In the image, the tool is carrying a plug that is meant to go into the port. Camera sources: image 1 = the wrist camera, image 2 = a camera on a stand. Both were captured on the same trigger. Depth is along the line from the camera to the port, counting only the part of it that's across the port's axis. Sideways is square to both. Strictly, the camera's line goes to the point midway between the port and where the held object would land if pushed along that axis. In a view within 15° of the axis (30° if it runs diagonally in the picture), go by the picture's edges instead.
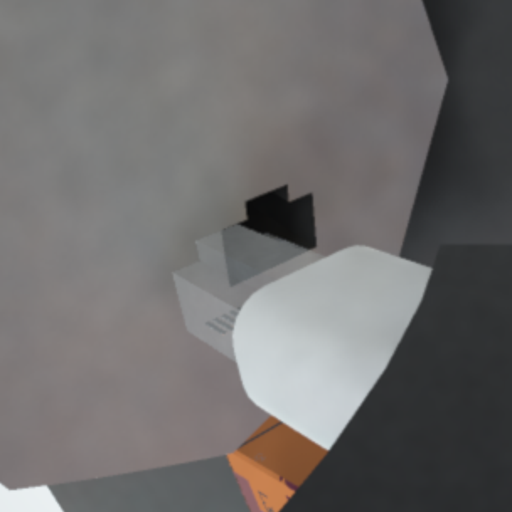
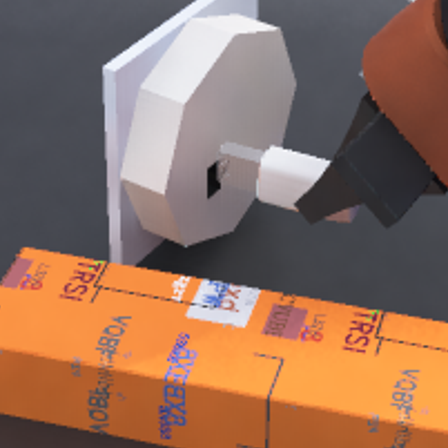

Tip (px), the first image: [225, 280]
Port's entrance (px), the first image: [271, 239]
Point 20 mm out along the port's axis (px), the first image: [396, 317]
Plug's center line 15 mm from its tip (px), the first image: [314, 324]
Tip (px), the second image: [221, 161]
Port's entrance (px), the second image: [214, 178]
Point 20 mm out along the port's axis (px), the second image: [266, 199]
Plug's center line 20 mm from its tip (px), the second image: [279, 177]
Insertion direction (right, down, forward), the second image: [-0.86, -0.30, 0.40]
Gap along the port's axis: 3 mm
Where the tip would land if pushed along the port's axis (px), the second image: [213, 158]
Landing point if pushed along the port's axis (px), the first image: [210, 268]
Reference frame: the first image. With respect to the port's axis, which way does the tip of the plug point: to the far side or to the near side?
Far side
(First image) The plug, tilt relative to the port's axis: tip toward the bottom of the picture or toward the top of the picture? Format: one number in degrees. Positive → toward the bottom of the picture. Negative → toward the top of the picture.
+6
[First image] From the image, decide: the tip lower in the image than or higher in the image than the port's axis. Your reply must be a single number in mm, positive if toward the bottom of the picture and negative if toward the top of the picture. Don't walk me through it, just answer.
+7
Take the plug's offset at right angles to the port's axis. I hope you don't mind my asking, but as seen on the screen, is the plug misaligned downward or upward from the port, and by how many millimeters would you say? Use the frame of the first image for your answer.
Downward, 7 mm
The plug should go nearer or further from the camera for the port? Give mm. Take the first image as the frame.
Further, 5 mm.
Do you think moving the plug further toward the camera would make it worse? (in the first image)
Yes
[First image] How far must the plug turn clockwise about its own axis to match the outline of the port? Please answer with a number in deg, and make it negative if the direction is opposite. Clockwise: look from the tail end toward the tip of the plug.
-1
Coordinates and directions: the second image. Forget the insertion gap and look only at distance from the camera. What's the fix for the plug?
Move it away from the camera.
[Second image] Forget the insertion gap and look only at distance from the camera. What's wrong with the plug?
Too close to the camera.
